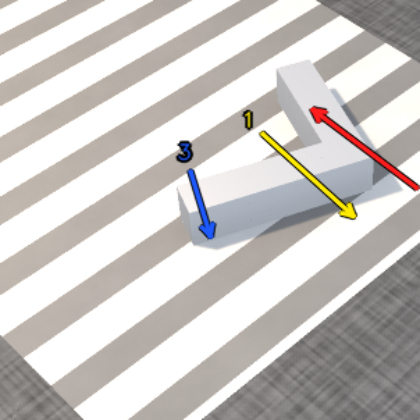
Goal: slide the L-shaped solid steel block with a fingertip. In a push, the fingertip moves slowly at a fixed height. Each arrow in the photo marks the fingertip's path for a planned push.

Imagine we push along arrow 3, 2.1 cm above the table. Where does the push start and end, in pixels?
From (190, 171) to (210, 236)

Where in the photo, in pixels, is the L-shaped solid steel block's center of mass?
(293, 158)

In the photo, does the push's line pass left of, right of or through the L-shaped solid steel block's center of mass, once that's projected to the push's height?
Left of it

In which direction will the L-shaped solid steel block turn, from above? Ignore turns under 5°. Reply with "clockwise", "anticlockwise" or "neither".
anticlockwise
